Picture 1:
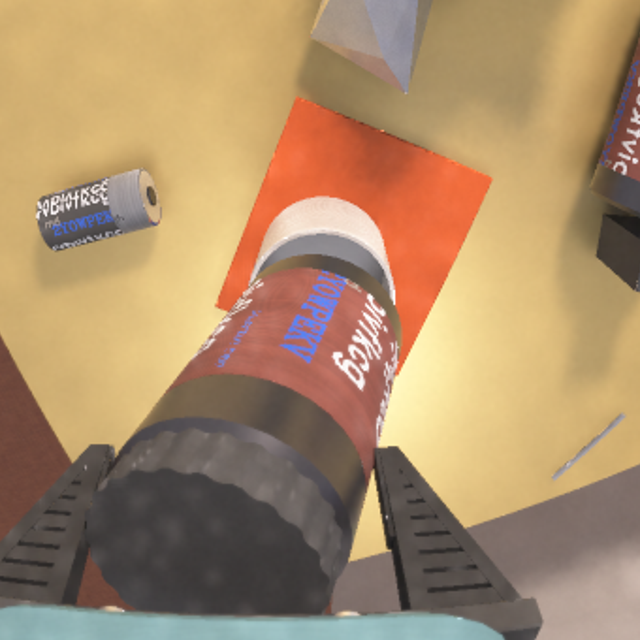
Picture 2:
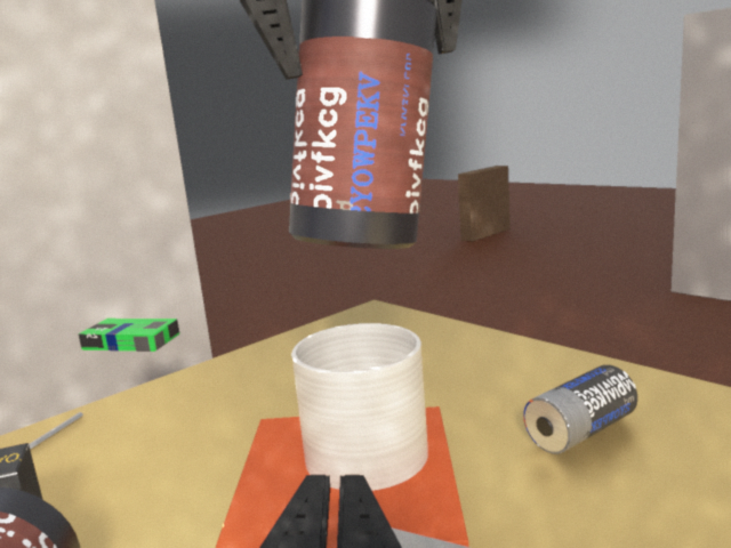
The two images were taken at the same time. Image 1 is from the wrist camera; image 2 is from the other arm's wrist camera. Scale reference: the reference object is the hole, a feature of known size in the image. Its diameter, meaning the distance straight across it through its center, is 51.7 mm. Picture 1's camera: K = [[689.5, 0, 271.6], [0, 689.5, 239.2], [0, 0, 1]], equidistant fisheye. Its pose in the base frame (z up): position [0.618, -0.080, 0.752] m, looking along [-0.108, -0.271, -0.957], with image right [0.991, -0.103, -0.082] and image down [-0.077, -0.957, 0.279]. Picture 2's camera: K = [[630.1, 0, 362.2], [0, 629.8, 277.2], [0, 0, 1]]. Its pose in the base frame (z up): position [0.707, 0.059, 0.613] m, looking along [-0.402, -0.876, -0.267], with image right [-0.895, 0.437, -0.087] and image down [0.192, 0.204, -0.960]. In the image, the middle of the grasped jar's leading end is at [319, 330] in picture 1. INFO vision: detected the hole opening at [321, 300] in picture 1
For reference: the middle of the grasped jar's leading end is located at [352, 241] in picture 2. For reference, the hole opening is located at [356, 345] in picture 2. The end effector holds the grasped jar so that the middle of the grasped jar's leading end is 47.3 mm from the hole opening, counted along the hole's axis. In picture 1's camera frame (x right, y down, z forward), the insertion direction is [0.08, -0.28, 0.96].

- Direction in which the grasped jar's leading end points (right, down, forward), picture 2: [-0.07, 0.99, 0.15]
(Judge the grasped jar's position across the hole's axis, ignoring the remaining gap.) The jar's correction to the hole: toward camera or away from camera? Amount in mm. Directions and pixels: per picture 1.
Away from camera, 8.9 mm.
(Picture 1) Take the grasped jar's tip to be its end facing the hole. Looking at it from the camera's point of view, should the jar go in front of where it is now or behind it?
behind
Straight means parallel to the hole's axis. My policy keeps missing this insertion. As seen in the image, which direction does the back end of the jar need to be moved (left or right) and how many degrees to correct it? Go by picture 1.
Right, 11 degrees
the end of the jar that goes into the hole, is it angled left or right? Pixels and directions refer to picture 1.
right
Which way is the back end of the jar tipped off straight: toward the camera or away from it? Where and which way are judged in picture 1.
The back end is tipped away from the camera.
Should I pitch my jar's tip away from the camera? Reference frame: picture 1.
Yes.
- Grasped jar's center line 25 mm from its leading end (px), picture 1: [300, 370]
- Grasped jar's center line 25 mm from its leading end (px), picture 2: [357, 177]
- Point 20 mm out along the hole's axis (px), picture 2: [351, 301]
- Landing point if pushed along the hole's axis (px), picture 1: [322, 277]
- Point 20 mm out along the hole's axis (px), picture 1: [320, 321]
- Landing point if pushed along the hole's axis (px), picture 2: [363, 352]
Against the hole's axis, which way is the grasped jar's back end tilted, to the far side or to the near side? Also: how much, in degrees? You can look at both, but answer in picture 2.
6° to the far side
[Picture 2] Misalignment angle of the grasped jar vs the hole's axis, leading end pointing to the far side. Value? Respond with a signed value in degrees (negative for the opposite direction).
-6
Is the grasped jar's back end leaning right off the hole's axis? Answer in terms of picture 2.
Yes
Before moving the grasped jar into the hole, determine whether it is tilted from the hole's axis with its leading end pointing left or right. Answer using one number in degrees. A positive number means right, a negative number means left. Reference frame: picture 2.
-9
